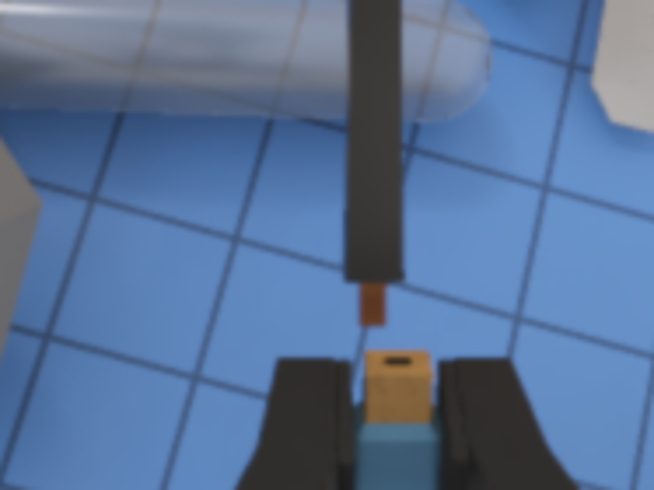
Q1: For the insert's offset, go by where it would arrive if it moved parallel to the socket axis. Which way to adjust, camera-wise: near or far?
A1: Far.

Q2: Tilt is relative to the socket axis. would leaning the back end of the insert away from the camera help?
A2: no

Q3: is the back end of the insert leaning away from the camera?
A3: yes

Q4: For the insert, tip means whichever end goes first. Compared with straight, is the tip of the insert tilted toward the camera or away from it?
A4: The tip is tilted 10° toward the camera.

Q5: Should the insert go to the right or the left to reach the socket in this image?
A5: The right

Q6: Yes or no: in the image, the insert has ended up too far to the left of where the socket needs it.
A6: Yes

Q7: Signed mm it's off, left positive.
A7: 3.3 mm
